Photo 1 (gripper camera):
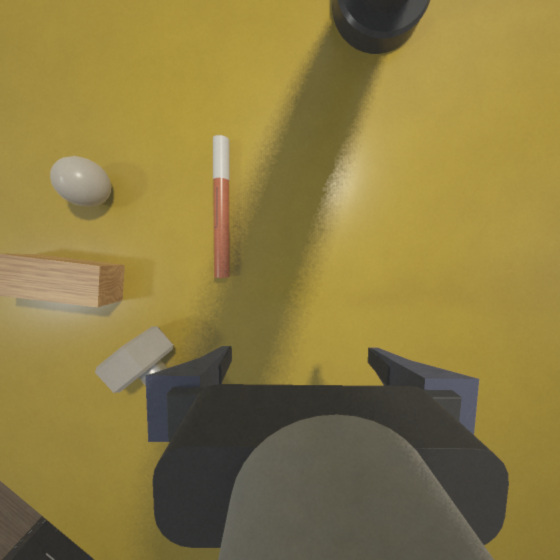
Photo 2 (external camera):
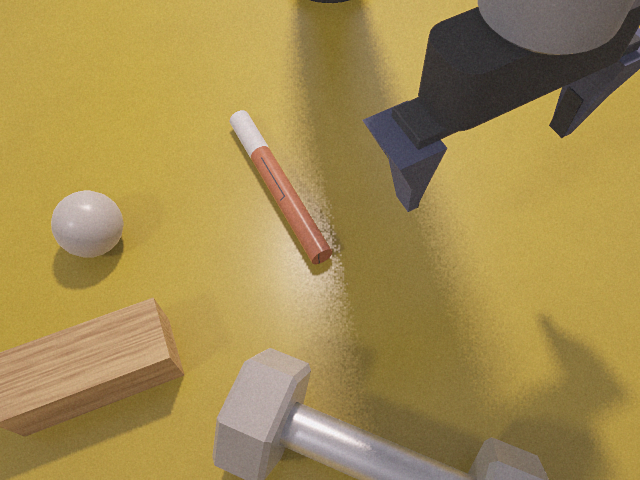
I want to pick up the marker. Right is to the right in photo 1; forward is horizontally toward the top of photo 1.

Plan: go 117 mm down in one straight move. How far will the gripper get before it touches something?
About 111 mm
